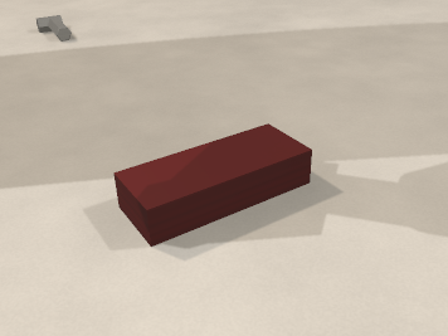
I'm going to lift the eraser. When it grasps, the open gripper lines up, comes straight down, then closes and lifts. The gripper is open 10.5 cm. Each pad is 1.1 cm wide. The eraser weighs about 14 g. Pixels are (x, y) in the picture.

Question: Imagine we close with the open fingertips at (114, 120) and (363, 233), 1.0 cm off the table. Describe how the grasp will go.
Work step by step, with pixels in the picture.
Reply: Way in: clear.
The fingers overlap it by 0.3 cm from their tips.
Width at the pads: 2.6 cm
Once gripped, the pads press on it about 10° from head-on.
Weight: about 14 g
Center of mass: (216, 178), 0.1 cm horizontally from the middle of where it's gripped
The pads can hold that.
Answer: It's held firmly, and lifts cleanly.
